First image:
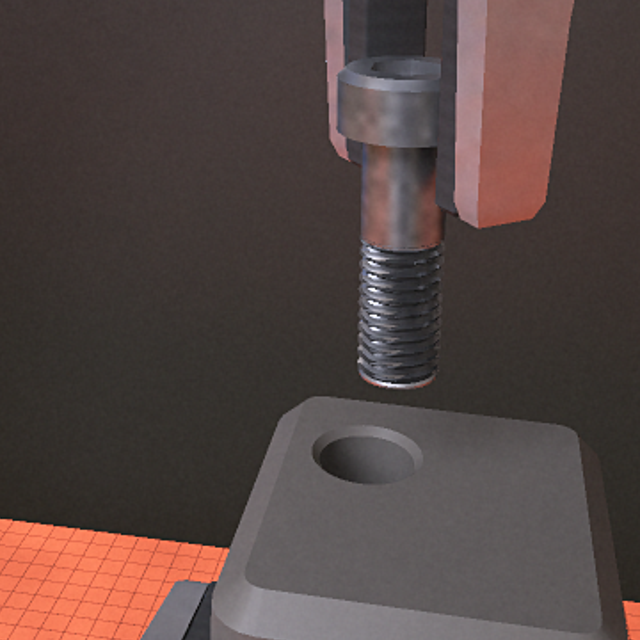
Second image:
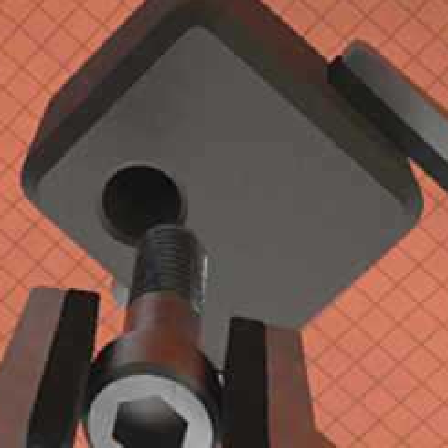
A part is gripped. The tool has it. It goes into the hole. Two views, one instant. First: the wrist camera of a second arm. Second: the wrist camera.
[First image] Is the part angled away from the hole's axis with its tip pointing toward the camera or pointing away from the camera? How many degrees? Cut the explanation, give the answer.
0°

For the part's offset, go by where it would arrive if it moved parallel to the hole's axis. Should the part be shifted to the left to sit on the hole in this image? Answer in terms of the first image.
Yes

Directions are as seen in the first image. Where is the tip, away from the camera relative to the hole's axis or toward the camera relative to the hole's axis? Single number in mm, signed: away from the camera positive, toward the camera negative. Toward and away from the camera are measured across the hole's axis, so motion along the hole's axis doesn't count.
-3

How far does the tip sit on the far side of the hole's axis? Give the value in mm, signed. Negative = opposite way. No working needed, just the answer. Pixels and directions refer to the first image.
-3

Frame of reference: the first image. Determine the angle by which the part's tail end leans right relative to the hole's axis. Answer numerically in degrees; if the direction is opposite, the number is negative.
-3
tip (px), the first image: [398, 372]
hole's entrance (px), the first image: [367, 453]
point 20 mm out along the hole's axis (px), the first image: [387, 208]
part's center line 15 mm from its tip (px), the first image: [404, 173]
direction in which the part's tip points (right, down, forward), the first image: [-0.01, 0.94, 0.35]
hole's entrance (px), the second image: [141, 204]
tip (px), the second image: [171, 253]
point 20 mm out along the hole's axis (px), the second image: [124, 322]
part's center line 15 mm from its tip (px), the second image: [158, 362]
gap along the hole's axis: 8 mm
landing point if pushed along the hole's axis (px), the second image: [174, 208]
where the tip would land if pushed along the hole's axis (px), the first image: [388, 473]

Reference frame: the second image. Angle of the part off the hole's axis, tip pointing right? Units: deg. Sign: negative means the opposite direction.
1
